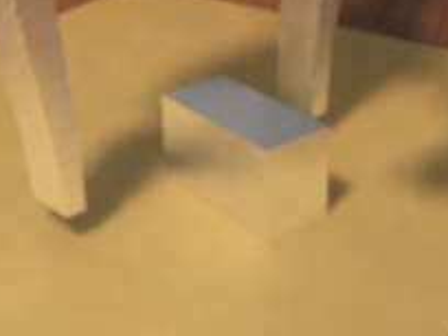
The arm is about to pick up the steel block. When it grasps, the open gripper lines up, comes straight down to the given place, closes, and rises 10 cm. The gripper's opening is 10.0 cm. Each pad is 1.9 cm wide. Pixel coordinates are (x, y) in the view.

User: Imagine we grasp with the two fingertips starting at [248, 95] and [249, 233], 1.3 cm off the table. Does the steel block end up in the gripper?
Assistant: Yes
